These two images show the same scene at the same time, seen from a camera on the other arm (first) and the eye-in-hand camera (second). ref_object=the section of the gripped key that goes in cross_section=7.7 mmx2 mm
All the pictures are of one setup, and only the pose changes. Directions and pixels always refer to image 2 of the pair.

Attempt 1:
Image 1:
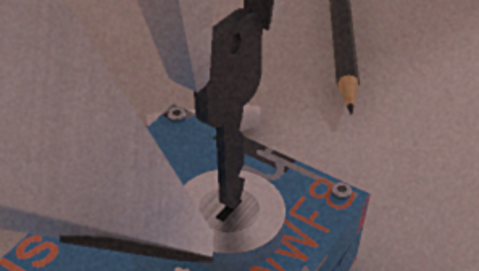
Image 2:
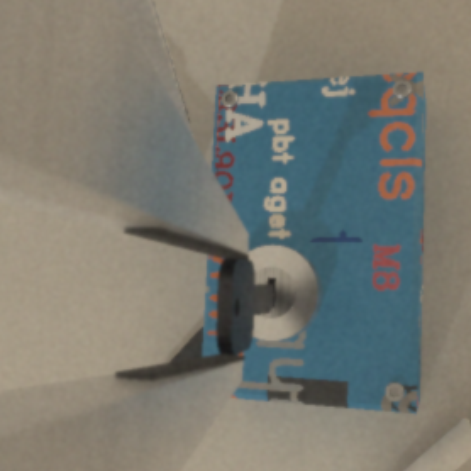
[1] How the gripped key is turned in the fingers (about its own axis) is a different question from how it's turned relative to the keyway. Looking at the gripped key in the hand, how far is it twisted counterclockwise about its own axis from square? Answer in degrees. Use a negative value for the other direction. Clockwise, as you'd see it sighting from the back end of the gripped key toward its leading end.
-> 0
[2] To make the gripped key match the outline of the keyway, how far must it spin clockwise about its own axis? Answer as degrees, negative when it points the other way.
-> 0
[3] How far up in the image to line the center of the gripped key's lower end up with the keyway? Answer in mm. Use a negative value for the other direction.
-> 1
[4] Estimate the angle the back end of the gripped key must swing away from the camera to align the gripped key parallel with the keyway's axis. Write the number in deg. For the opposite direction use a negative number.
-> 5
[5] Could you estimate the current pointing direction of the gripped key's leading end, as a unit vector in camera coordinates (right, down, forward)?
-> [0.19, 0.02, 0.98]
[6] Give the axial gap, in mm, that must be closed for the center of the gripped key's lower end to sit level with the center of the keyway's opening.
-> 0 mm

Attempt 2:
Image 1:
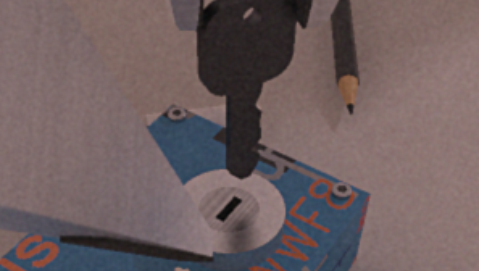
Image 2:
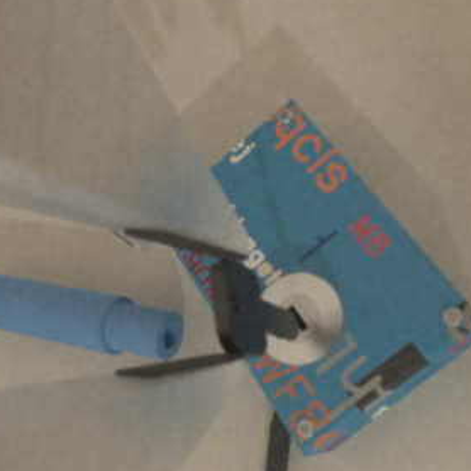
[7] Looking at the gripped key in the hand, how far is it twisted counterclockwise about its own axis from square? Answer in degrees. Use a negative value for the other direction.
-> 14
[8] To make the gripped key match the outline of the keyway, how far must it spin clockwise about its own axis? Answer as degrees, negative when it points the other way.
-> -27
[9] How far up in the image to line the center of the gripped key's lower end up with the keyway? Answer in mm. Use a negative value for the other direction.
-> 3
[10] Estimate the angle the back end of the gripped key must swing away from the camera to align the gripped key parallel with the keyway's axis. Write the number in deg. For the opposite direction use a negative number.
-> 0
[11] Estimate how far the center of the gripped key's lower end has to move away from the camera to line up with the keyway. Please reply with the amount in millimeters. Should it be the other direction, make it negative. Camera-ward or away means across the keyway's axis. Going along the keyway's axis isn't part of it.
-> 3
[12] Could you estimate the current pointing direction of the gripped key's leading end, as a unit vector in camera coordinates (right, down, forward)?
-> [0.36, 0.23, 0.91]
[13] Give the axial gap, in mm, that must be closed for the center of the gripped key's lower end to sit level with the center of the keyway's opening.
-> 7 mm

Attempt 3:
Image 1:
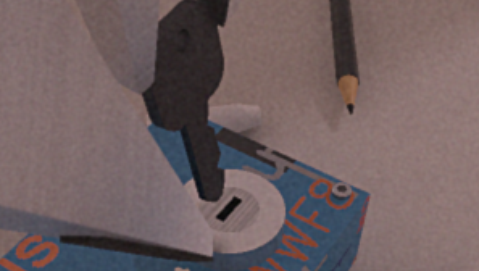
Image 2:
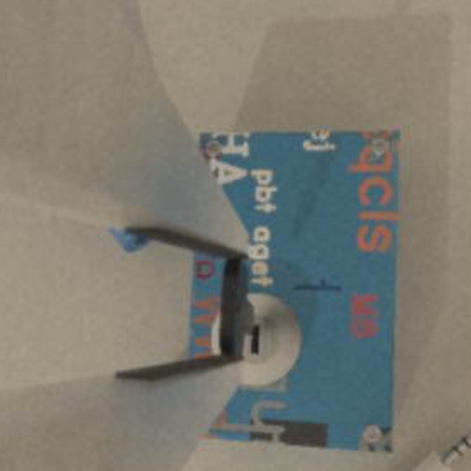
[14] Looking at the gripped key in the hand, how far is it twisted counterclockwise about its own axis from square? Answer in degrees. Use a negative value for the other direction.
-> 0
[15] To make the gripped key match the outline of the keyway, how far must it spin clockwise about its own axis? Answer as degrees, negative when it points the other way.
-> 0
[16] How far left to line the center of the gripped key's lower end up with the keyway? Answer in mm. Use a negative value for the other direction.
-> 0
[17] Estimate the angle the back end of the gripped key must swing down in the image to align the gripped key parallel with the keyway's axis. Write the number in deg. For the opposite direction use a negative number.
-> 6
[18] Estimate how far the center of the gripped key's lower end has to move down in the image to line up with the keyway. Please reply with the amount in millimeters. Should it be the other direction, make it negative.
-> 5
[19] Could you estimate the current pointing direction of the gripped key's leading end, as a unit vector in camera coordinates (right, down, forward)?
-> [0.05, 0.19, 0.98]
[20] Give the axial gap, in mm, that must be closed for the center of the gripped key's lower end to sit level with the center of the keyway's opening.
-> 8 mm

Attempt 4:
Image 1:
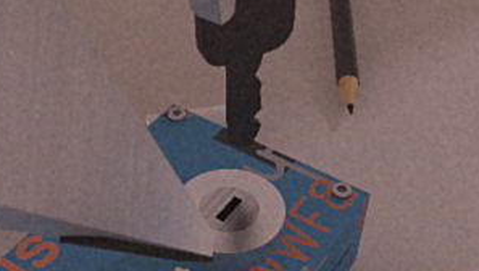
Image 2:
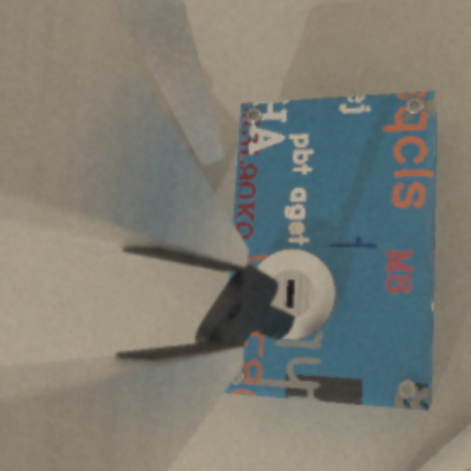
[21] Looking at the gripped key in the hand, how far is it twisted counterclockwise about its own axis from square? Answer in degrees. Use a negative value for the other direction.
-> -31
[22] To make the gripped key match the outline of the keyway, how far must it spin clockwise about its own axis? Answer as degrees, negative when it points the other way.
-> -31
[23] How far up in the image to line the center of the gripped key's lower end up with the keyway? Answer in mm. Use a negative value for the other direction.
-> 9
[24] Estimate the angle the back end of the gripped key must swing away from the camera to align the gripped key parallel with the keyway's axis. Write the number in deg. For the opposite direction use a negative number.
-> -2
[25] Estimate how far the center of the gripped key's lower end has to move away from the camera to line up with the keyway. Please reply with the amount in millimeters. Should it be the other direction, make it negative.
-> 5
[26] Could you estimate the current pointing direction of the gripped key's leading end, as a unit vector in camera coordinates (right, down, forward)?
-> [0.31, 0.21, 0.93]
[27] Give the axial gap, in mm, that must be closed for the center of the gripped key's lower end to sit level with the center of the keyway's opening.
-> 11 mm

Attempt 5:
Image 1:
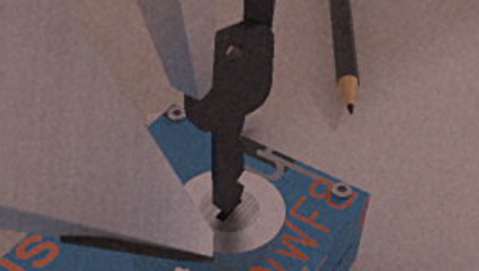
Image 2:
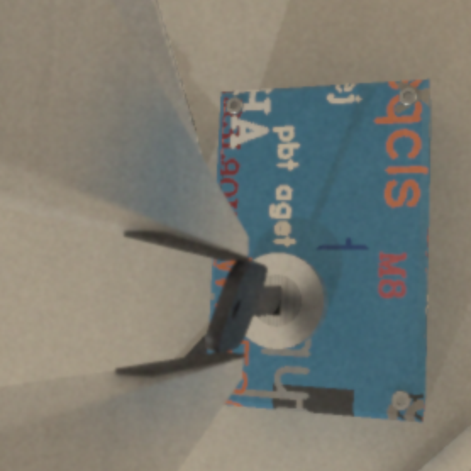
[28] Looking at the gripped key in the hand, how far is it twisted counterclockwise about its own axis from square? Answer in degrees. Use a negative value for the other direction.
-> -19
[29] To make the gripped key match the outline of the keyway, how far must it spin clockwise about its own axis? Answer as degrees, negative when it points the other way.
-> -19
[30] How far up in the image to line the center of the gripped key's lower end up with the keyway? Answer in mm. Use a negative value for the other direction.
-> 0
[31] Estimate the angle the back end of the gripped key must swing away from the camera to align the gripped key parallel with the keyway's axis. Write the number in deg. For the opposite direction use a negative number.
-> 2
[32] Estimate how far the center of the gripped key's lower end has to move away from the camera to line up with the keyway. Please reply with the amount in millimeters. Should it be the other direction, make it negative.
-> 0
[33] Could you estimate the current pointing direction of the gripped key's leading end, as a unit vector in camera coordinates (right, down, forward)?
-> [0.23, 0.04, 0.97]
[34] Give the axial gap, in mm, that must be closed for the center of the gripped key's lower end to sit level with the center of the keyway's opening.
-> 0 mm
